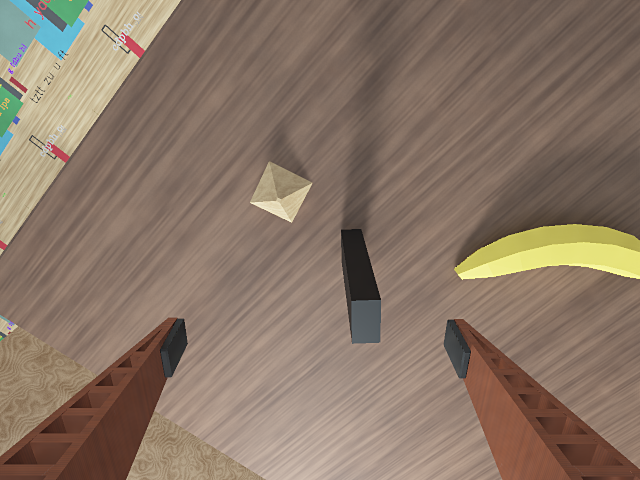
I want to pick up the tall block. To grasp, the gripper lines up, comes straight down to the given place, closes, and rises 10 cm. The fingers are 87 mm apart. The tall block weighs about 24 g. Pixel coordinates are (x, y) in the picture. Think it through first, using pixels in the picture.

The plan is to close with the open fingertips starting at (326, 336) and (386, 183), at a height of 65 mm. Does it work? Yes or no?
Way in: clear.
The fingers overlap it by 22 mm from their tips.
They only catch its edge, so the first finger pushes it aside.
Answer: No
